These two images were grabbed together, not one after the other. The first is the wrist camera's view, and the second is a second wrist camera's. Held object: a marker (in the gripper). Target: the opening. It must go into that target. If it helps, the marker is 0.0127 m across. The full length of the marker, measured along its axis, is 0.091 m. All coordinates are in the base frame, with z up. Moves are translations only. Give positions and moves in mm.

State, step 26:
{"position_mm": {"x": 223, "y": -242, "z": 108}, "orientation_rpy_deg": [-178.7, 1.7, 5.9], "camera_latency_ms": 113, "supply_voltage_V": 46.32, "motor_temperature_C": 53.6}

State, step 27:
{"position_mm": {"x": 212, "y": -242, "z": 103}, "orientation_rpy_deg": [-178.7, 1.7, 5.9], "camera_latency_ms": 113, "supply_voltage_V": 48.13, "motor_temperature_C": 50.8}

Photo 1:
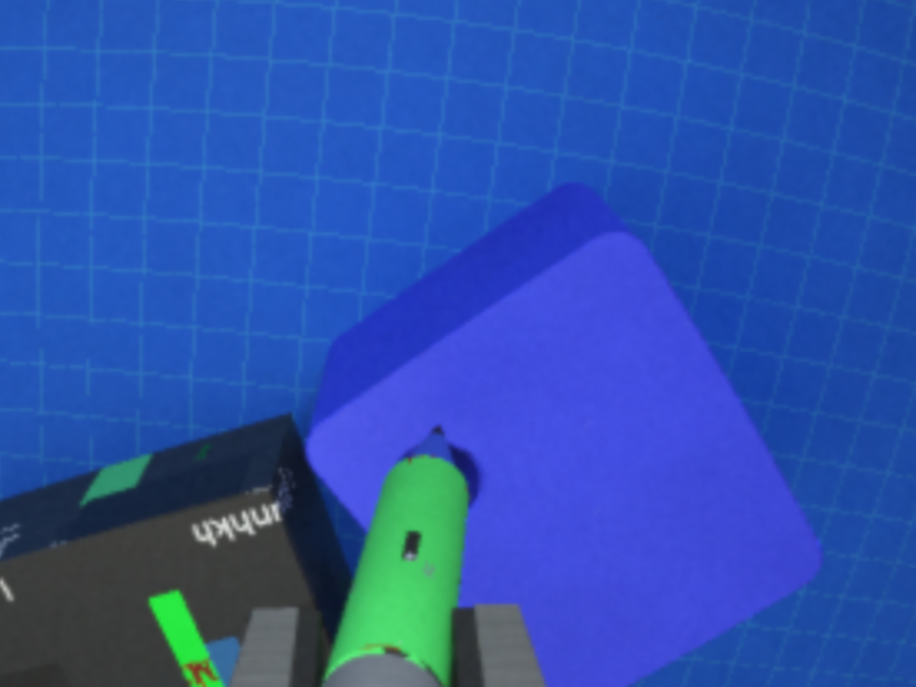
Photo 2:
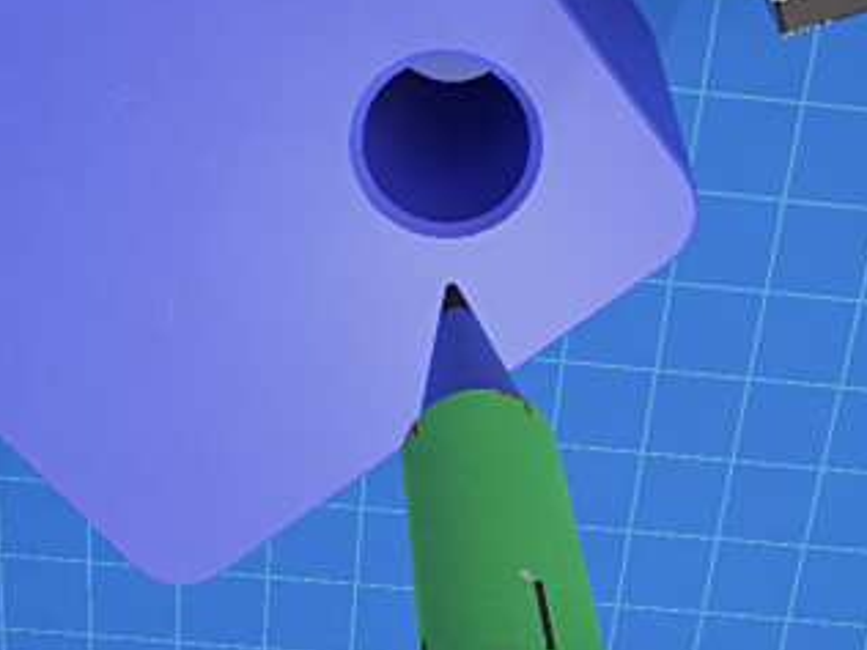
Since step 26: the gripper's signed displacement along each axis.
{"x": -11, "y": 0, "z": -5}
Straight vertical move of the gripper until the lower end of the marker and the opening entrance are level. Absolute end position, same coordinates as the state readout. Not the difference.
{"x": 212, "y": -242, "z": 100}
